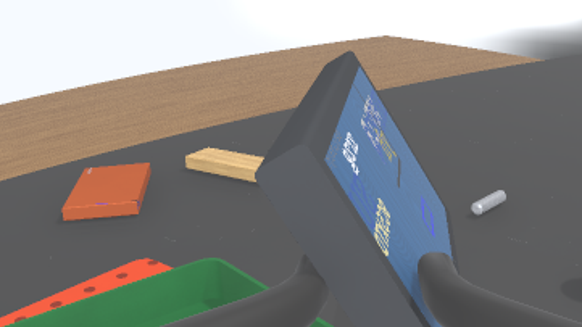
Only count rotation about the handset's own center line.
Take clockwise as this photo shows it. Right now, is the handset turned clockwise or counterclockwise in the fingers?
counterclockwise
